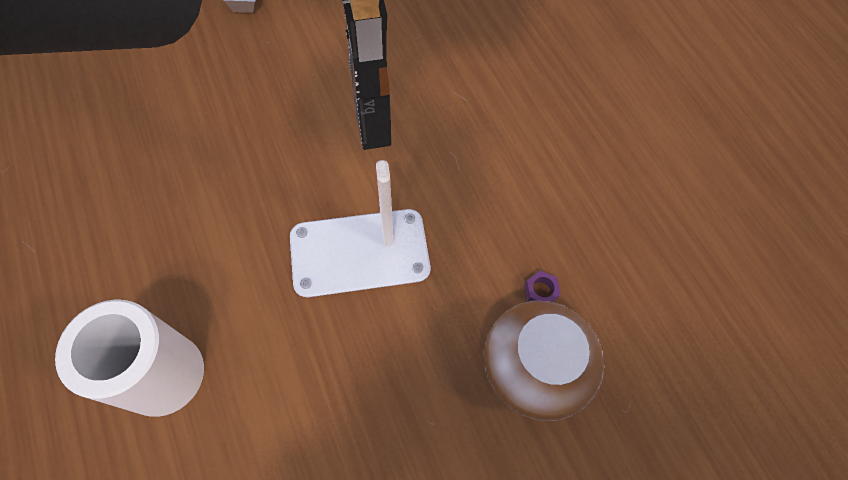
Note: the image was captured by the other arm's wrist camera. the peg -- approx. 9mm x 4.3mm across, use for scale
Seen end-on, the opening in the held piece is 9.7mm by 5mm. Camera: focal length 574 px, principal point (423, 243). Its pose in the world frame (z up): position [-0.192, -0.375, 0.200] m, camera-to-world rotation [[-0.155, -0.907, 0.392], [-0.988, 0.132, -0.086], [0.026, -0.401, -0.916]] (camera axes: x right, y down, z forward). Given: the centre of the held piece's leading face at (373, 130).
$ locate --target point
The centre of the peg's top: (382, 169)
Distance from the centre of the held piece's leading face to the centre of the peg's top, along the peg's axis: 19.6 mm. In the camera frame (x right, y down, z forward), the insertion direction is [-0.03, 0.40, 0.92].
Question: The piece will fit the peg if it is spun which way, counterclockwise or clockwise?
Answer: clockwise
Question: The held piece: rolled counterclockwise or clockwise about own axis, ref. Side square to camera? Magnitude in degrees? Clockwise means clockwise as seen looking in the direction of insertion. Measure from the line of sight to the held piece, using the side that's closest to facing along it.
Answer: 6° counterclockwise
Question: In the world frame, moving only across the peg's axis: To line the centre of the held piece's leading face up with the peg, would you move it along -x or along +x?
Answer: -x
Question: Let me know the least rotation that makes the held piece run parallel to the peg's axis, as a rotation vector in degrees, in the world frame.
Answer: [0, 0, 0]
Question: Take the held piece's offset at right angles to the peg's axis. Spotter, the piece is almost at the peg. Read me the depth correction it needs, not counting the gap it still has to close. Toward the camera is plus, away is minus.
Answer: +2.6 mm
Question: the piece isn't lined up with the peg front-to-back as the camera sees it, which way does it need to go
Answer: forward, toward the camera
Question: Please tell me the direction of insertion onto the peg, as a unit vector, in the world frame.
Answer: [0.00, 0.00, -1.00]
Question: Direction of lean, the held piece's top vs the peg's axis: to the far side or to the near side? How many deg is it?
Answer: 0°
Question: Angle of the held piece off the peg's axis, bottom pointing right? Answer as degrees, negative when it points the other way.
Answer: 0
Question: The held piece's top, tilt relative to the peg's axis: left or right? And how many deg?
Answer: 0°
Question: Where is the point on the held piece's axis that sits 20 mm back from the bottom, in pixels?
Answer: (370, 88)
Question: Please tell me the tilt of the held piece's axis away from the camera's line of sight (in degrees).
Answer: 35
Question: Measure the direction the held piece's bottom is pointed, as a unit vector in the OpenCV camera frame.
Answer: [-0.03, 0.40, 0.92]
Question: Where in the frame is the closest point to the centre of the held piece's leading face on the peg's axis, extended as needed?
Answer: (380, 136)
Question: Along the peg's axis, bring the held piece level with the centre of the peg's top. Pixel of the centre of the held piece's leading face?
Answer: (376, 163)
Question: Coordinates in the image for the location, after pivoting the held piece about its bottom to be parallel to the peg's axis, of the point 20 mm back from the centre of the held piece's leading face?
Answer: (369, 88)
